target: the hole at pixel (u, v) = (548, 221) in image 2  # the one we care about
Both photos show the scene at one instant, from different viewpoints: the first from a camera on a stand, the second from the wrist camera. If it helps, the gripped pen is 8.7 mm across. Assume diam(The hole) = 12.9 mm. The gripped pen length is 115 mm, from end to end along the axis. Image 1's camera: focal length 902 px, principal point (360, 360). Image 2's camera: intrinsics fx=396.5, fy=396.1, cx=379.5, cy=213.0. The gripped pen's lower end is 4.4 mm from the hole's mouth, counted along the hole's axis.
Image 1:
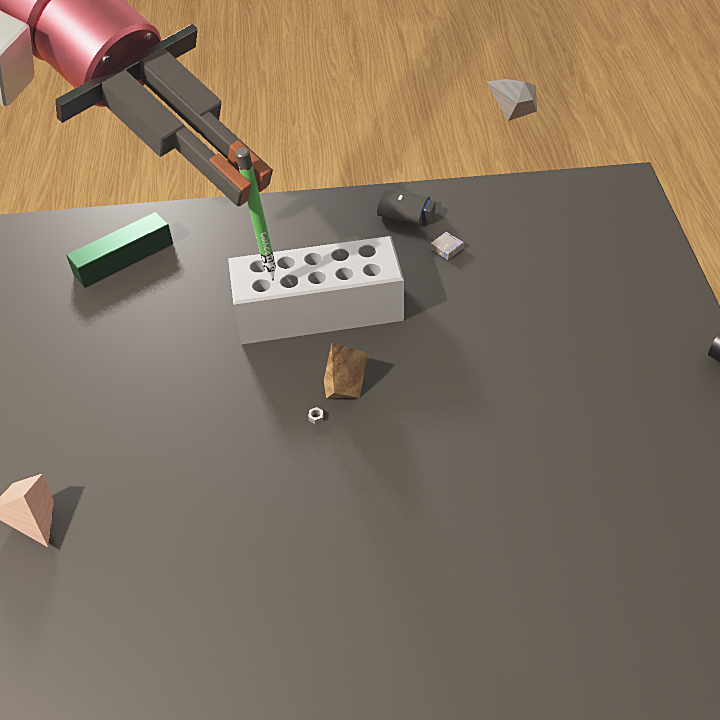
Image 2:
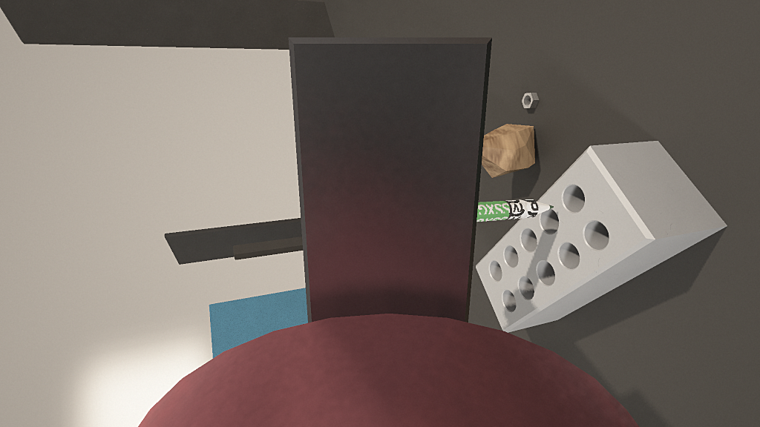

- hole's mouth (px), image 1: (289, 281)
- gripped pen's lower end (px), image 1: (273, 280)
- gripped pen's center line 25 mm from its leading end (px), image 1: (267, 255)
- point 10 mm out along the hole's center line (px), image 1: (288, 271)
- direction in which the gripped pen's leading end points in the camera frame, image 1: [0.09, 0.62, 0.78]
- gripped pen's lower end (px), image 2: (553, 206)
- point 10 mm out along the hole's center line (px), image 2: (532, 223)
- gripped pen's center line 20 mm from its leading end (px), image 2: (520, 209)
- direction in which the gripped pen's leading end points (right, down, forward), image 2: [0.93, -0.06, 0.37]
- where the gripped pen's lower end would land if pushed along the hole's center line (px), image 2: (560, 205)
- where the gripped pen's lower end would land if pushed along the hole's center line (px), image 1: (273, 285)

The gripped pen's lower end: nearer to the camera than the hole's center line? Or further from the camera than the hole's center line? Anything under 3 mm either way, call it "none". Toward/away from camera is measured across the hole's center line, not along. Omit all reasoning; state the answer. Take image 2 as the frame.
nearer

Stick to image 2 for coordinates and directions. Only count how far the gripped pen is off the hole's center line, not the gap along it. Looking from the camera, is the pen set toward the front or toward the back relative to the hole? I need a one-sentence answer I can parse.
It is set toward the front.

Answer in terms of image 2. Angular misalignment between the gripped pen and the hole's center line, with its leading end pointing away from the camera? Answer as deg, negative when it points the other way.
3

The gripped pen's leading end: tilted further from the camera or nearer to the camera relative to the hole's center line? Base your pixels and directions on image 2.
further

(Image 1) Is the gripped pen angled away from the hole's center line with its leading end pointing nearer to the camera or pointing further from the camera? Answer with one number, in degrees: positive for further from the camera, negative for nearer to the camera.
1

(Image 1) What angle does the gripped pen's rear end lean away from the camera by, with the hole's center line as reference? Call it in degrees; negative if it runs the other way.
-1
